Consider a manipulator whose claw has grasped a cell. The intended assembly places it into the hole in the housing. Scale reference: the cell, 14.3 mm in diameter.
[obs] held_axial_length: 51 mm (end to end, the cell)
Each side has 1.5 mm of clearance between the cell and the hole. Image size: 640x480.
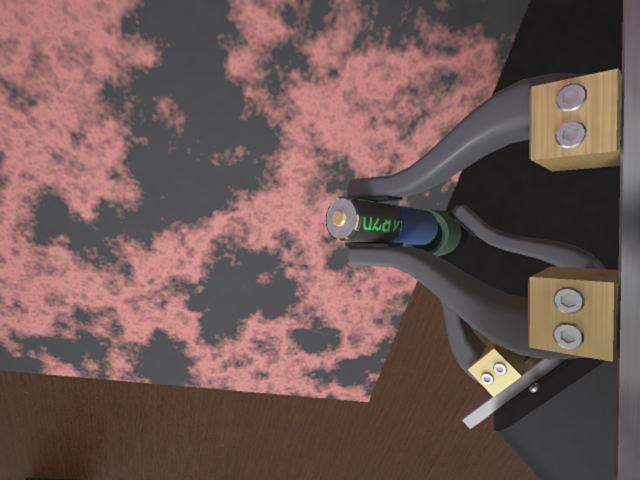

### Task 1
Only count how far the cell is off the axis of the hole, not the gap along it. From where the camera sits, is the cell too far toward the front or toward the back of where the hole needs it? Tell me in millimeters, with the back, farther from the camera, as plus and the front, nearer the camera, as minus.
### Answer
-9.0 mm
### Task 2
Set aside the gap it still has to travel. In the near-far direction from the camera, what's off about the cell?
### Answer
It's too near the camera.
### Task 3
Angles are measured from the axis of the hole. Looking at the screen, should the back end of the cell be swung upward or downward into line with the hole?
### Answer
downward
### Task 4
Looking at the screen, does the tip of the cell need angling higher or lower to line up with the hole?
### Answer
Higher
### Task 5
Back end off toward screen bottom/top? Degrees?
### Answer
Toward screen top, 5°
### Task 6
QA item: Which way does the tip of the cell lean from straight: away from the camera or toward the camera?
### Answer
The tip leans 12° toward the camera.
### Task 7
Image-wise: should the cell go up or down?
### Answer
Down
